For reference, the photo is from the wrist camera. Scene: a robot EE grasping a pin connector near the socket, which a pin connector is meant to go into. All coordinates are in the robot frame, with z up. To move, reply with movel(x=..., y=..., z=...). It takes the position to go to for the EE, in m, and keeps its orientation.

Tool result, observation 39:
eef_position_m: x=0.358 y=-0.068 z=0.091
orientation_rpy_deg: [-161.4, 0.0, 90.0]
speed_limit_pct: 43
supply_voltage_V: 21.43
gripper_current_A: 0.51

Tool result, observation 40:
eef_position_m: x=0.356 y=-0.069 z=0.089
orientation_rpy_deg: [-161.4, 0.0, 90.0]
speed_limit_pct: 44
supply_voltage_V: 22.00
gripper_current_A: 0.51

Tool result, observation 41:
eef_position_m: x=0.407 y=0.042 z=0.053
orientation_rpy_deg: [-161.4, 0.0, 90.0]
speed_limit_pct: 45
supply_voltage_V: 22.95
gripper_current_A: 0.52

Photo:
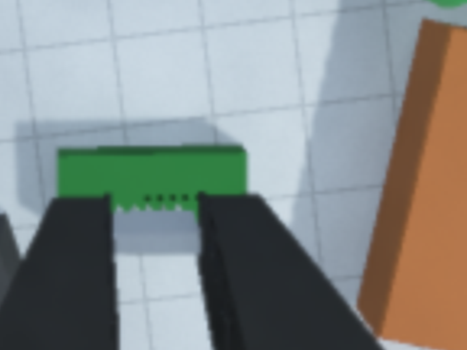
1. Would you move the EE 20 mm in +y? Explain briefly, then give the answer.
Now at x=0.407 y=0.042 z=0.053
Move by x=0.000 y=0.020 z=0.000
x: 0.407 + 0.000 = 0.407
y: 0.042 + 0.020 = 0.062
z: 0.053 + 0.000 = 0.053
Final answer: movel(x=0.407, y=0.062, z=0.053)
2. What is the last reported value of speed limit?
45%
